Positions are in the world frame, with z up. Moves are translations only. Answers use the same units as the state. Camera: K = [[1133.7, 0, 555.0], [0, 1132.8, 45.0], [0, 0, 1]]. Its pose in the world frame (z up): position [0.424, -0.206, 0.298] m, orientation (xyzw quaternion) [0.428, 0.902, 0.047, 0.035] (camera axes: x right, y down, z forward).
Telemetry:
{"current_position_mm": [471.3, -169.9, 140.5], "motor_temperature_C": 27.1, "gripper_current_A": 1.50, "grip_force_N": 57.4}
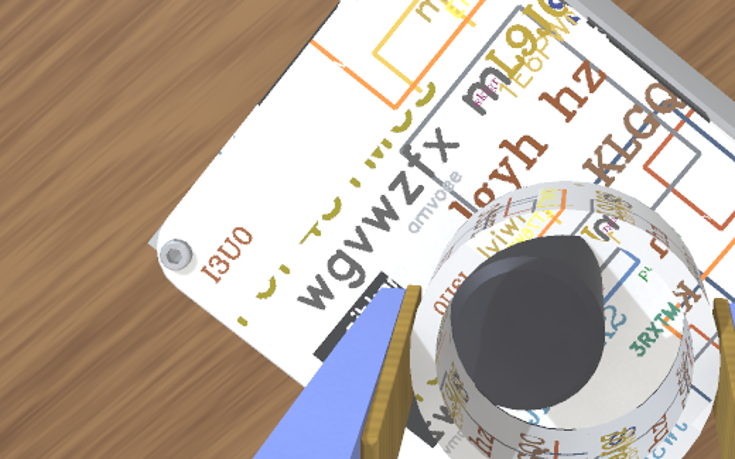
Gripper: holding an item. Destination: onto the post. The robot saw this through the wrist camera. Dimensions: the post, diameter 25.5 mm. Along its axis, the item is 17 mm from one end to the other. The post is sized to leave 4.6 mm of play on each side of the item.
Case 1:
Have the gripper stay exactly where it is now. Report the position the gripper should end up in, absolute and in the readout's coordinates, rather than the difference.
[471.3, -169.9, 140.5]

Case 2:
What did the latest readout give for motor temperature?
27.1 C

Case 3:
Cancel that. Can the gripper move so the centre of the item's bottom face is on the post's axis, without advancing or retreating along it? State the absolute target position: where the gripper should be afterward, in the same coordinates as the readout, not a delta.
[480.8, -170.9, 140.5]
